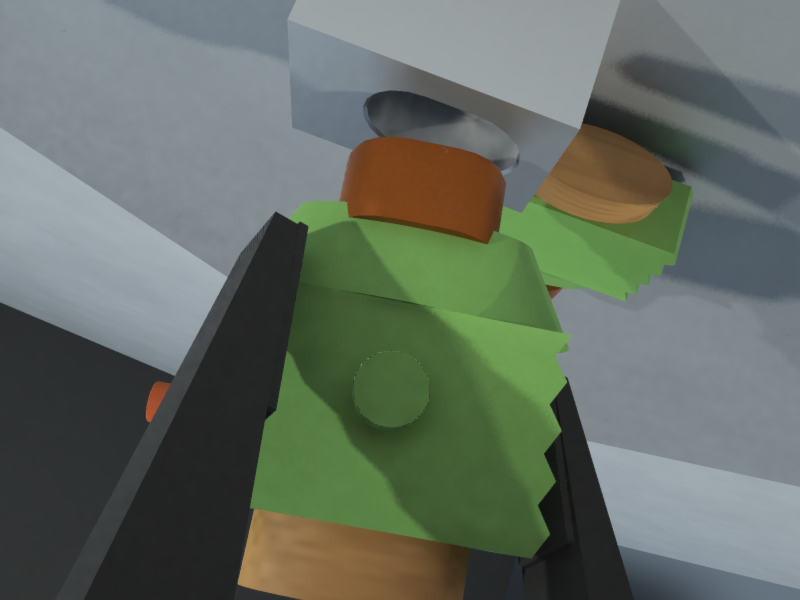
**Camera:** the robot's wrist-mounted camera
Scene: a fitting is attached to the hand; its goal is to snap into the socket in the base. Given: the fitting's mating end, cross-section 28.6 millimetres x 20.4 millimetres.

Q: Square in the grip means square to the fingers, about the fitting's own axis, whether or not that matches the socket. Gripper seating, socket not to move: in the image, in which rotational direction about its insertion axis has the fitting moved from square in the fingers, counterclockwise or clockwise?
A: Counterclockwise
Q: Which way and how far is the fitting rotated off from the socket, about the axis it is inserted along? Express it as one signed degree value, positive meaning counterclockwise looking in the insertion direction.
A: +1.6°
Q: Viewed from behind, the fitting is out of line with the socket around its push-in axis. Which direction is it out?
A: Counterclockwise
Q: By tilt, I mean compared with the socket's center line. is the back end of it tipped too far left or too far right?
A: right
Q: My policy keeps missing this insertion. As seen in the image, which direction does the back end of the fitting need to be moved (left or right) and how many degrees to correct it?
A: Left, 9.3 degrees
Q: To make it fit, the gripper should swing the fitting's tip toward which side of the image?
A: Right
